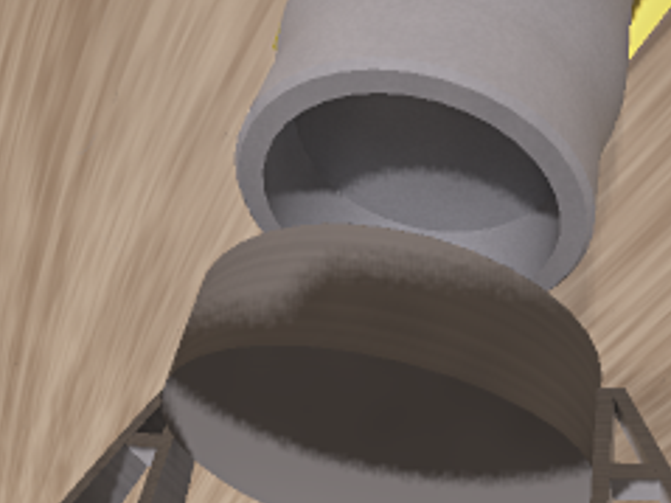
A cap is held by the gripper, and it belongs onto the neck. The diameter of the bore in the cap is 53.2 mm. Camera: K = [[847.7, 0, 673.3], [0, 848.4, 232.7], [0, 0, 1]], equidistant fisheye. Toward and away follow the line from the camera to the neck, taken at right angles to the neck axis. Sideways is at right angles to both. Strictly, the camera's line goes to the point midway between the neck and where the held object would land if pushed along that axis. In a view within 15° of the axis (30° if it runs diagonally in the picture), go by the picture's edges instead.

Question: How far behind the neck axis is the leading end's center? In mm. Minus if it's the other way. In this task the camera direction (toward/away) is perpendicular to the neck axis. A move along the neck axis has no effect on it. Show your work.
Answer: Leading end at [395, 360], neck at [408, 212]
Gap along the axis ≈ 17.2 mm
Pushed straight on, it lands at [417, 262]
Its miss has a component of 46.5 px away from the viewer
Scale that way ≈ 4.29 px/mm
Offset = 46.5 / 4.29 = 10.8 mm
Answer: 10.8
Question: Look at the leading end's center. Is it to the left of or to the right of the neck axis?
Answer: Right
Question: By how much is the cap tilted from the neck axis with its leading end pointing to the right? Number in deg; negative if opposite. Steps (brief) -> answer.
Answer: Leading end at [395, 360]
10 mm back along its center line: [381, 424]
If it were straight, that would be at [381, 424]
The difference has a component of 0.0 px to the right
At about 7.53 px/mm, that's 0.0 / 7.53 = 0.0 mm
Its tail end leans asin(0.0 / 10) = 0° that way
Answer: 0
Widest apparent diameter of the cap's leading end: 410 px
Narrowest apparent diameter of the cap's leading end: 214 px
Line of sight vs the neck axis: 50°
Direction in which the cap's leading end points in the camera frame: [0.00, -0.76, 0.65]
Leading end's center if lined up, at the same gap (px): [381, 312]
